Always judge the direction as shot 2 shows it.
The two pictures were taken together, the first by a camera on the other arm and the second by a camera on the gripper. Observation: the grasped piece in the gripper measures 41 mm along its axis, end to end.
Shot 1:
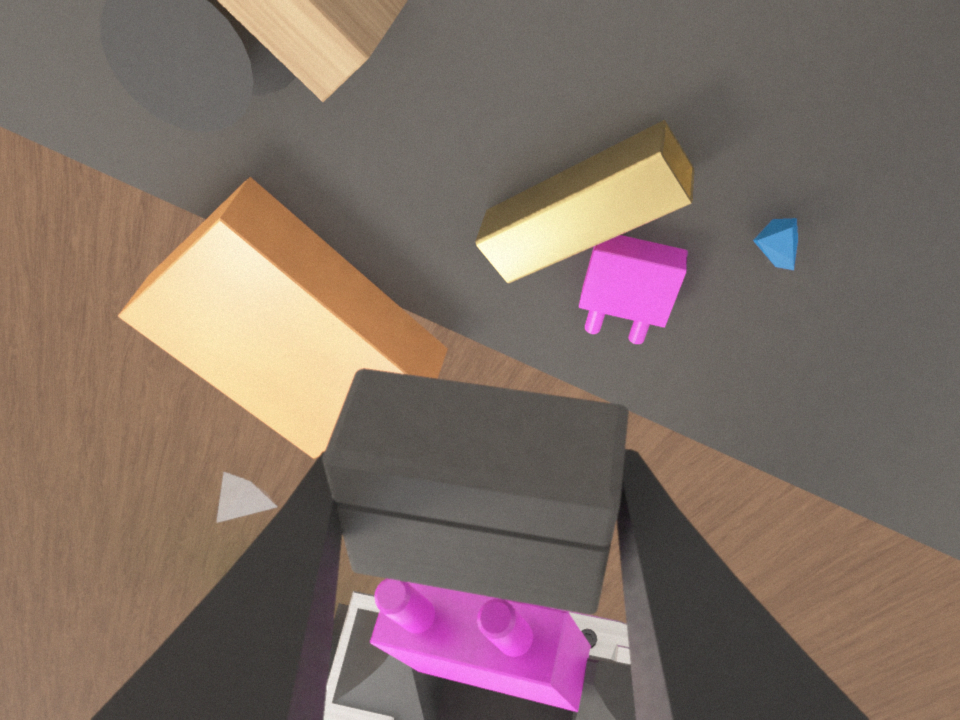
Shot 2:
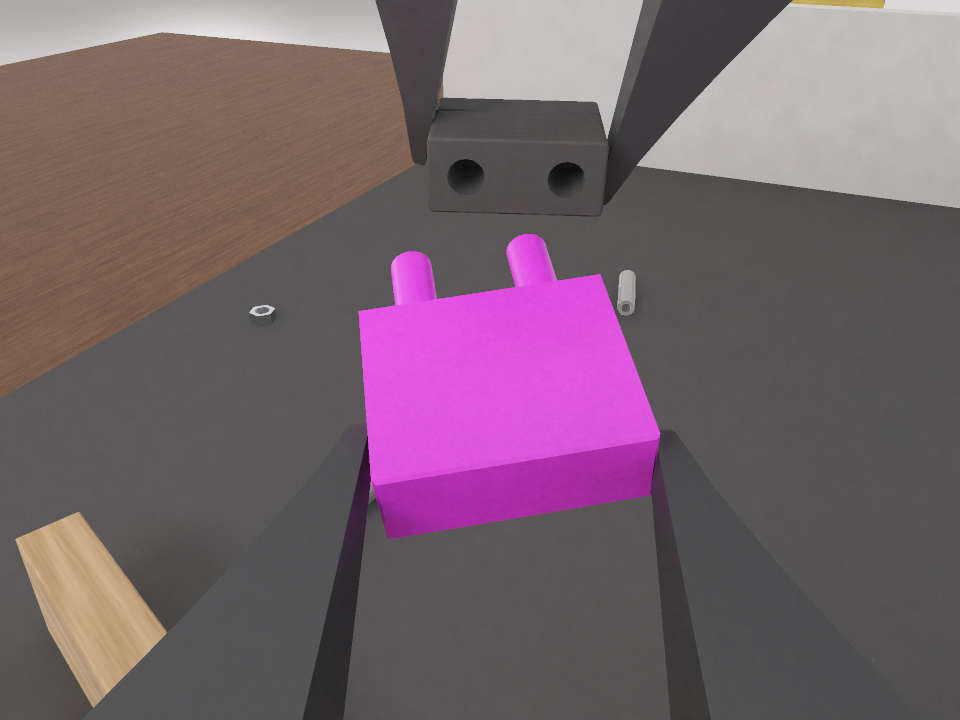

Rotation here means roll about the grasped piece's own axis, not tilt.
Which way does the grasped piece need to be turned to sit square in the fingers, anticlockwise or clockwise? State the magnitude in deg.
Clockwise, 3°
